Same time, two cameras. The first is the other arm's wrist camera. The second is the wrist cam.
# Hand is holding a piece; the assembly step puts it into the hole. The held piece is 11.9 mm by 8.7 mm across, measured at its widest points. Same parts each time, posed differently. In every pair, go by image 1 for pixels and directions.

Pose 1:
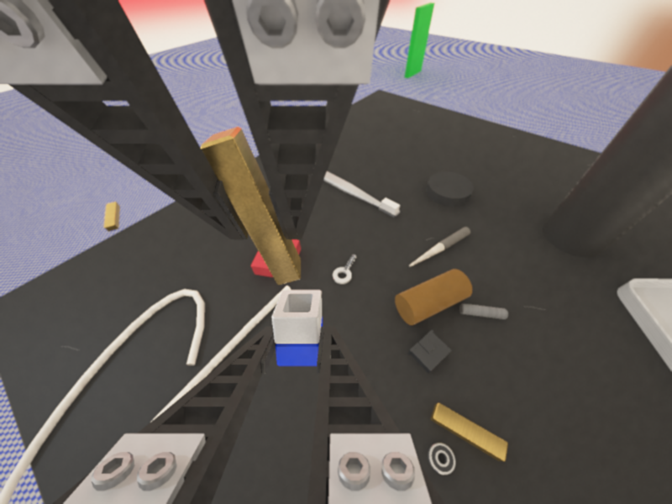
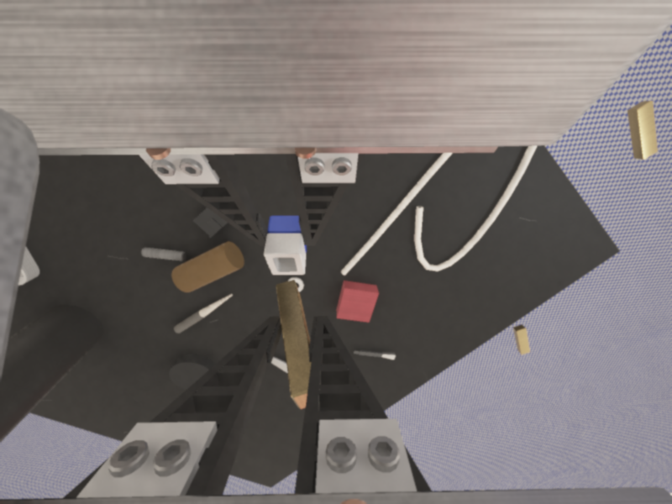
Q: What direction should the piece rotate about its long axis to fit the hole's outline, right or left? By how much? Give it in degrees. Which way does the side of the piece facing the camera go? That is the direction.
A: Left, 5 degrees
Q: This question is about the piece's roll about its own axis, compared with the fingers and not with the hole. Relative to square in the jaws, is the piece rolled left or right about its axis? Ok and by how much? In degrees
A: Right, 7 degrees
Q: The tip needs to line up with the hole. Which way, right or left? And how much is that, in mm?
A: Right, 2.3 mm
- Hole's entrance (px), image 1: (298, 302)
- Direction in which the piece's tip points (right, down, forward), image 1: [0.25, 0.75, 0.61]

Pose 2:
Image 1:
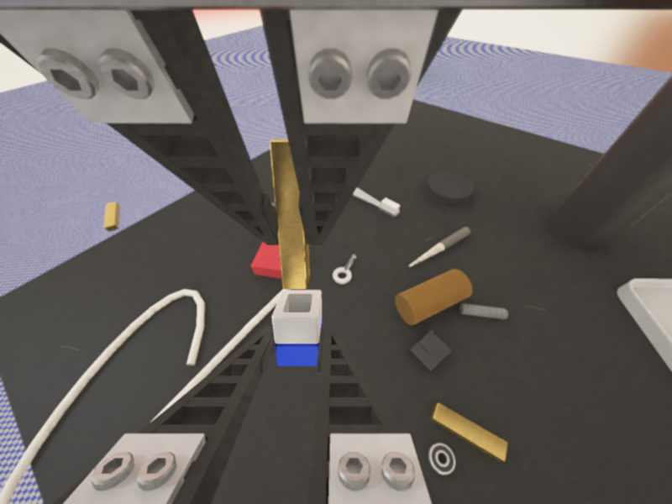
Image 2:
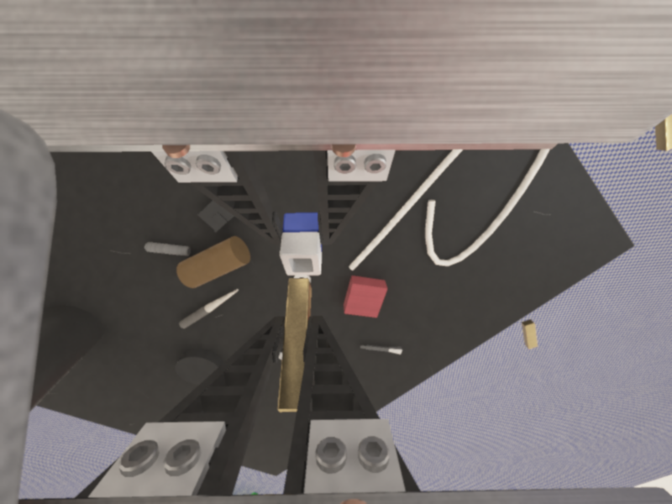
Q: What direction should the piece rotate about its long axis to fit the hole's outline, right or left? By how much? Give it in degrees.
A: 0 degrees
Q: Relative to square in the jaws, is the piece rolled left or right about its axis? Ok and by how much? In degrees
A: 0 degrees
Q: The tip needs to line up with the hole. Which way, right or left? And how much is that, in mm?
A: 0.0 mm
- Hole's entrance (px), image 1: (298, 302)
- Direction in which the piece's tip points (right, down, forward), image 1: [0.00, 0.92, 0.39]

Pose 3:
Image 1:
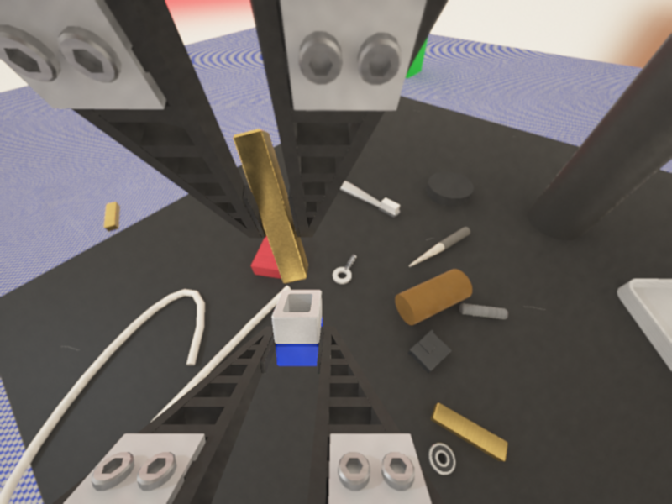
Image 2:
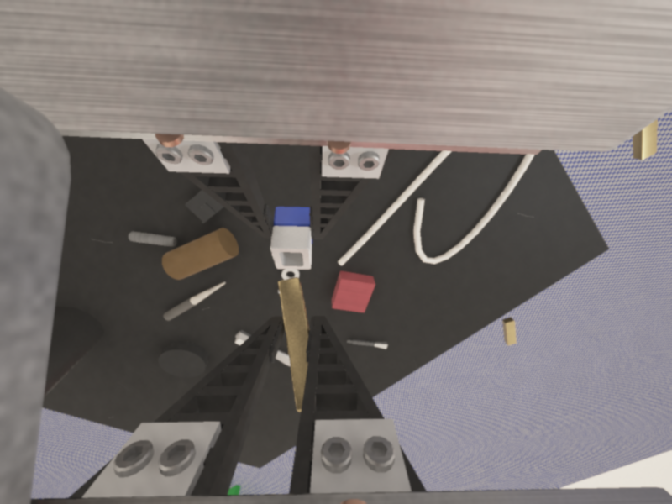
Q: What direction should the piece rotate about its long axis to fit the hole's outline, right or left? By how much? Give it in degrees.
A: Left, 3 degrees
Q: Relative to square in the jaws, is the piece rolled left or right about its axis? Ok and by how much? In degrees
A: 0 degrees
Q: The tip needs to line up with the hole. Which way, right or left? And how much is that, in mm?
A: 0.0 mm
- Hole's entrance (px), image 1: (298, 302)
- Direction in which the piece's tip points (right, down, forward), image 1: [0.22, 0.90, 0.38]
